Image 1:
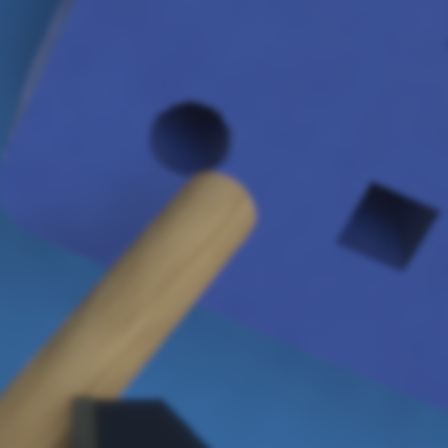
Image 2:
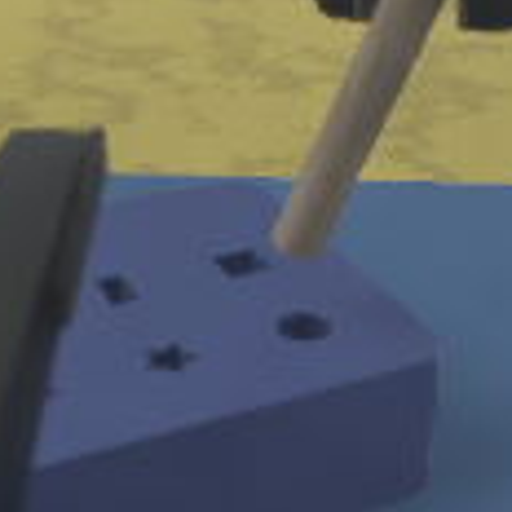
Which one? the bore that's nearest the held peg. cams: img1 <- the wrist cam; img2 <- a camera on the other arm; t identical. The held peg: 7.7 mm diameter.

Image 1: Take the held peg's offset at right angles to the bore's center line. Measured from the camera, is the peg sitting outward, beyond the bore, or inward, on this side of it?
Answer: Outward
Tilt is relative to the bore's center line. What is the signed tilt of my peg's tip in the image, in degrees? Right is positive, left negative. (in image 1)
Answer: 21°
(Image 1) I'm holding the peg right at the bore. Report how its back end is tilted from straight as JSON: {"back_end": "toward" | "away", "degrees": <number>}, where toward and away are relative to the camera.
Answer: {"back_end": "away", "degrees": 6}
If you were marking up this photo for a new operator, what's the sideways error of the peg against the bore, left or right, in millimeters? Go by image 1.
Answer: Right, 3.2 mm
